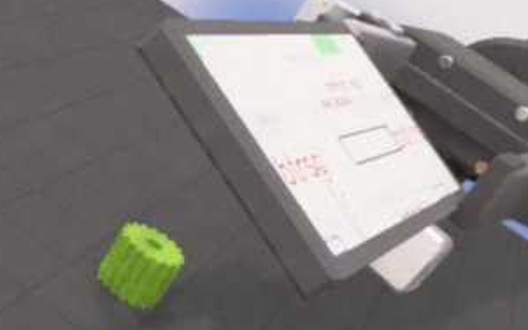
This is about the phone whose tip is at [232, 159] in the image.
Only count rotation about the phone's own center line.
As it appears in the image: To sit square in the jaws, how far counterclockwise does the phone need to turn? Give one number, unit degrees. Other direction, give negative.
+19.9

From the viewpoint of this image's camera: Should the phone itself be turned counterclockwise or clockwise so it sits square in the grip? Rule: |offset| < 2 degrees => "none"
Counterclockwise

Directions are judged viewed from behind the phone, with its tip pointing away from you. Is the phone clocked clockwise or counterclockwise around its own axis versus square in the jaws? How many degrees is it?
Counterclockwise, 19.9 degrees
